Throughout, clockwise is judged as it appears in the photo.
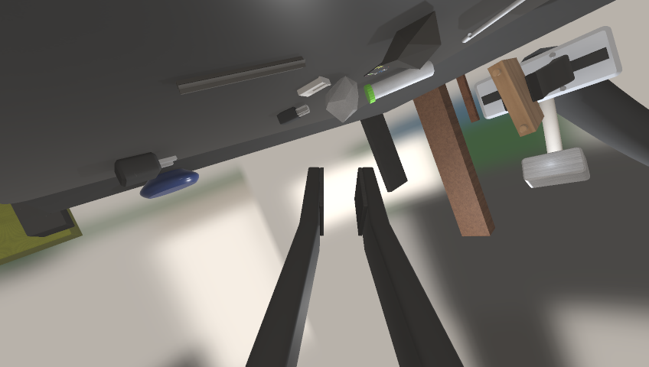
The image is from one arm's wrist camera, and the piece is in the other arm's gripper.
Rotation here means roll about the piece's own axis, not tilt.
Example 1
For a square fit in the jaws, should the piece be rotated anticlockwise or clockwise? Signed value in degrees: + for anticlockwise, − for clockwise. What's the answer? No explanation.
-5.8
